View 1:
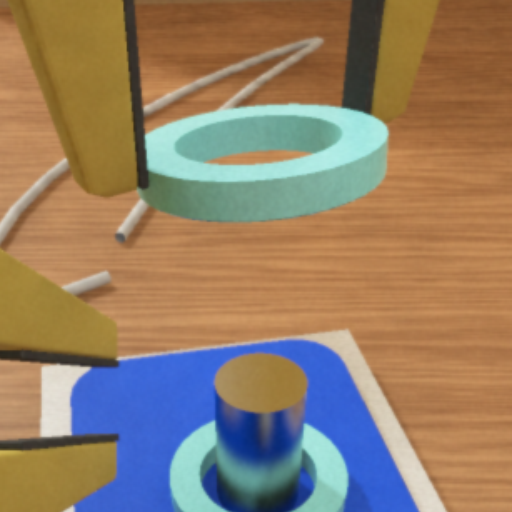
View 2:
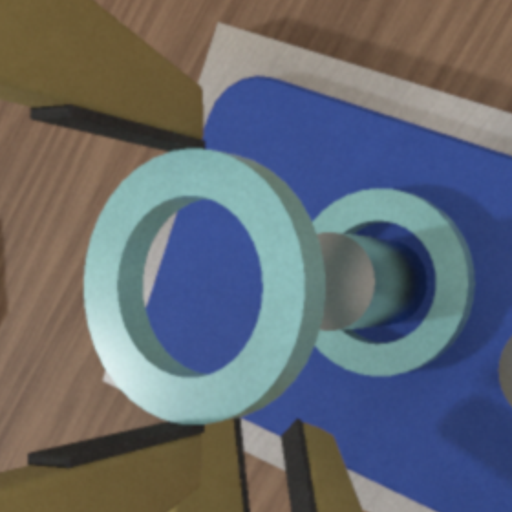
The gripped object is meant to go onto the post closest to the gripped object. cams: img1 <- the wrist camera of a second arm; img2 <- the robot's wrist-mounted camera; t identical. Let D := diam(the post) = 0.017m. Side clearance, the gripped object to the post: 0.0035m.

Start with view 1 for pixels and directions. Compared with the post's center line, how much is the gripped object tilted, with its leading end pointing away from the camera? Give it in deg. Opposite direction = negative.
-6
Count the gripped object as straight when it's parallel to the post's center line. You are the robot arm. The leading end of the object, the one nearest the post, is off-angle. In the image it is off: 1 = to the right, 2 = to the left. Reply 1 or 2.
1
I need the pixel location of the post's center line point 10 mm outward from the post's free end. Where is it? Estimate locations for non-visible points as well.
(262, 337)
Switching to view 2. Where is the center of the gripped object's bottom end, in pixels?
(211, 286)
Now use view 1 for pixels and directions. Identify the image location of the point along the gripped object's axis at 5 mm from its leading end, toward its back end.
(257, 141)
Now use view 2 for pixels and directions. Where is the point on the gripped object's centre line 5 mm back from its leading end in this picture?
(188, 286)
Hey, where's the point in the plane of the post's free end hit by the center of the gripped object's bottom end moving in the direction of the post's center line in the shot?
(324, 286)
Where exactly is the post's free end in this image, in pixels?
(328, 281)
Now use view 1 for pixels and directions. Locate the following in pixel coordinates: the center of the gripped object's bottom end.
(259, 175)
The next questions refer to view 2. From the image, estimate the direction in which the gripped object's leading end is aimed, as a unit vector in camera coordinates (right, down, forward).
[0.50, 0.00, 0.87]
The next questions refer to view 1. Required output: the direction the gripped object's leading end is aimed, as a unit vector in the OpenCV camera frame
[0.10, 0.82, 0.57]
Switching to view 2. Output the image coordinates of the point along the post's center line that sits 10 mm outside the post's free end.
(304, 281)
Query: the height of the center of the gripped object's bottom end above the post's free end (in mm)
39
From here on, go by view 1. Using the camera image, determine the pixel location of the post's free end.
(260, 381)
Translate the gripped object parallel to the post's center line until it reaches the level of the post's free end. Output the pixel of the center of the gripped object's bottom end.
(254, 381)
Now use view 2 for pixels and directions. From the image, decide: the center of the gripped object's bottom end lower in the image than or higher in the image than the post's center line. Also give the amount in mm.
1 mm lower
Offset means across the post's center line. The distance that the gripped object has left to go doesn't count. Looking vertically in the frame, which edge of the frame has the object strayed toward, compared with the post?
The bottom edge
